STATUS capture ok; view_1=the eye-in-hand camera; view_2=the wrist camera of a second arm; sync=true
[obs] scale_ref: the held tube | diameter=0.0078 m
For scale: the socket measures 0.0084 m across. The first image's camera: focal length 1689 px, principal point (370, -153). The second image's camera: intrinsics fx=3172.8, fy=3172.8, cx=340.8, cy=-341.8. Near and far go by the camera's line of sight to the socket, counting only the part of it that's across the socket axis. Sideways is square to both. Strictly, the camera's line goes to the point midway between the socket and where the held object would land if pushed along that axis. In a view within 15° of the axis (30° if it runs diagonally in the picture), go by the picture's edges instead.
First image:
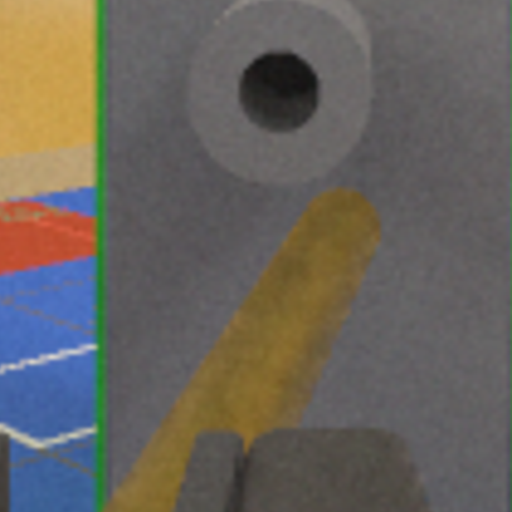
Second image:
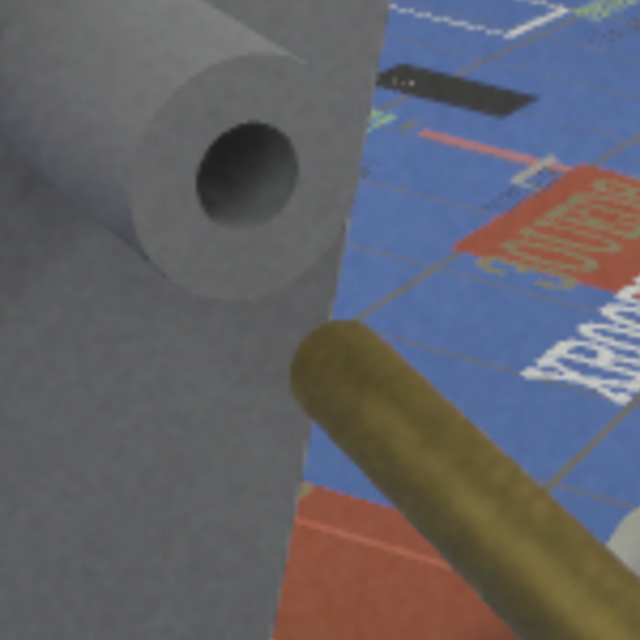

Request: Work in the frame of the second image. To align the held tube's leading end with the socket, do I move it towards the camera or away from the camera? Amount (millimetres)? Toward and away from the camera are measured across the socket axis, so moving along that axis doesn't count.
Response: towards, 11.5 mm

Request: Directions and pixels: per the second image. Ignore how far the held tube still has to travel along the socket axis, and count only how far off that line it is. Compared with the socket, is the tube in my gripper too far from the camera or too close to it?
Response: It's too far from the camera.

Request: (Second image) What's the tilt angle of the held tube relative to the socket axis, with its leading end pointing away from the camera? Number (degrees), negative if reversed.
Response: 5

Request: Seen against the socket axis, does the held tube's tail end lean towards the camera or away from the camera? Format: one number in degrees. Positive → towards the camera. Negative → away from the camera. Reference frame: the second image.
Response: 5

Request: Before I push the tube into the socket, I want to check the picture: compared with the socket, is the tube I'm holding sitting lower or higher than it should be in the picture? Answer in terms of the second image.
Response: lower

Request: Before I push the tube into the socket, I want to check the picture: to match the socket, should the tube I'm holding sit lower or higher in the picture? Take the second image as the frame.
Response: higher
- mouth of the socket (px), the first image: (279, 91)
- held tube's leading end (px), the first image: (341, 228)
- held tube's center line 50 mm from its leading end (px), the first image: (250, 394)
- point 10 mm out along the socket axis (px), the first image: (273, 107)
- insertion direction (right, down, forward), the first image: [0.00, 0.00, 1.00]
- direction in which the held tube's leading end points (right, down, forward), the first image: [0.11, 0.00, 0.99]
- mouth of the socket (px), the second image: (247, 176)
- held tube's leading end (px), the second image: (338, 370)
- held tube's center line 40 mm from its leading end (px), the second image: (562, 592)
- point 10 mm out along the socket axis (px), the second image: (305, 217)
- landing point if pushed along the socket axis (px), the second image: (294, 335)
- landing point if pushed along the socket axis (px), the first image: (342, 211)

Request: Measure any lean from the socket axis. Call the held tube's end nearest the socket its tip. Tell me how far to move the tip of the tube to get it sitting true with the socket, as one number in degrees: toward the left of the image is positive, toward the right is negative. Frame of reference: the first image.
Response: 6°

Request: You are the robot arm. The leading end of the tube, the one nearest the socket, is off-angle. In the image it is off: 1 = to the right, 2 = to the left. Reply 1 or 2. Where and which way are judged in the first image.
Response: 1

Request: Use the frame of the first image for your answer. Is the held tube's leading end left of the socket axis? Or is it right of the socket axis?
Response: right
